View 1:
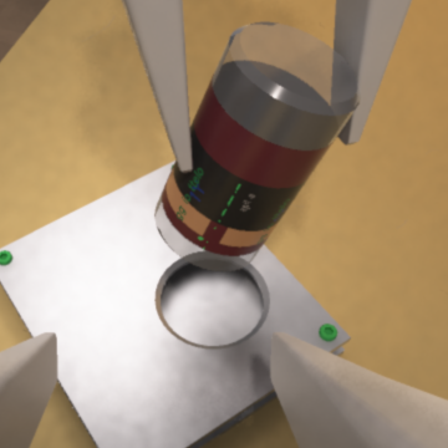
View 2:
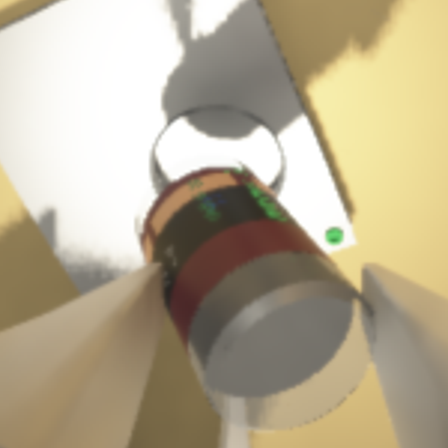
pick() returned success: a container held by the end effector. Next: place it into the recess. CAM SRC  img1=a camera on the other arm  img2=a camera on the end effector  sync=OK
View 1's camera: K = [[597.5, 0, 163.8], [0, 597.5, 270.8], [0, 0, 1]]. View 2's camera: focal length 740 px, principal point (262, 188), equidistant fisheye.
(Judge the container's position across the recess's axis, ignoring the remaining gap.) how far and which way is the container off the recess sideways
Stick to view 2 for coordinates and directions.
3 mm left
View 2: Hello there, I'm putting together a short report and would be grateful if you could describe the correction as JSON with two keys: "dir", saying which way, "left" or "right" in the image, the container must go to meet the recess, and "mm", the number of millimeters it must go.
{"dir": "right", "mm": 3}
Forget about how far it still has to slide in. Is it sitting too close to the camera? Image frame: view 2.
Yes
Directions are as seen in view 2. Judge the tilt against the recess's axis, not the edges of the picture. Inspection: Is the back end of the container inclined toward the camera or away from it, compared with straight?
The back end is inclined 5° toward the camera.
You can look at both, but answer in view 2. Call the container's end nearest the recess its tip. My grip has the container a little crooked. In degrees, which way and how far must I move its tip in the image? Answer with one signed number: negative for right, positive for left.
-20°
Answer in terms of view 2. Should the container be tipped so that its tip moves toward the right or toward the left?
Its tip should move toward the right.
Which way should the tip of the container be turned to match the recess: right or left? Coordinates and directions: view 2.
Right
